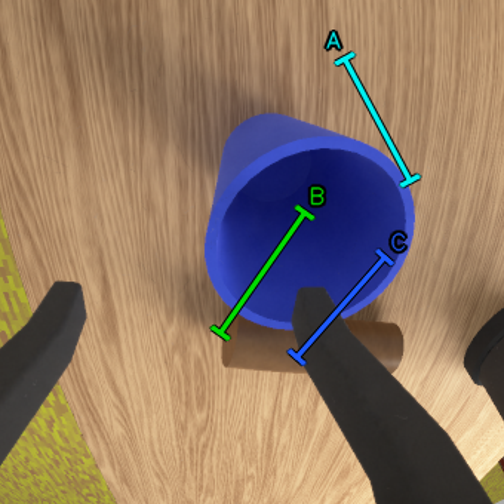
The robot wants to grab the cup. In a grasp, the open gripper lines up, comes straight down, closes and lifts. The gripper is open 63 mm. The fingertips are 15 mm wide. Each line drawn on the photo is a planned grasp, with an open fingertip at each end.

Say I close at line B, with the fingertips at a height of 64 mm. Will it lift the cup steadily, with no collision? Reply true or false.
true
